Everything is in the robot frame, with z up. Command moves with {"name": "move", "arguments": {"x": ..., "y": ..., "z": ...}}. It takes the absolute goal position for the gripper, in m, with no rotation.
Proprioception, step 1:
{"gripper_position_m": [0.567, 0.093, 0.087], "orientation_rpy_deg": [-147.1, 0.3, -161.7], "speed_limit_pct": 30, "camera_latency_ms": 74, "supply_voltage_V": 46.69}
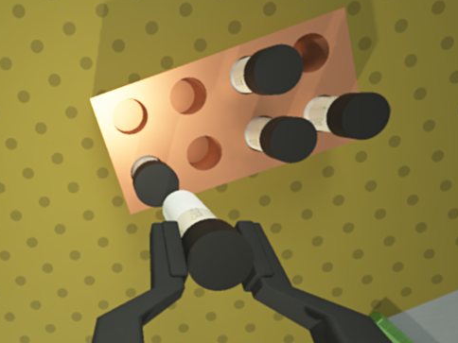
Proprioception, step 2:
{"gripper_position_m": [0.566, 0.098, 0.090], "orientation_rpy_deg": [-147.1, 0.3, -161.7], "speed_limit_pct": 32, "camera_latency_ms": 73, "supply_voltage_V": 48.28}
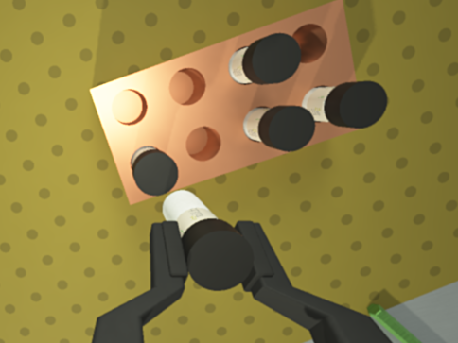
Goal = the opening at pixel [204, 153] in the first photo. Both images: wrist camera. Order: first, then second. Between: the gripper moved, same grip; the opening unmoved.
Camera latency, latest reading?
73 ms
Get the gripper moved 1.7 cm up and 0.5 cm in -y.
{"name": "move", "arguments": {"x": 0.566, "y": 0.093, "z": 0.107}}
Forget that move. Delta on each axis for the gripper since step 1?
[-0.001, 0.005, 0.003]
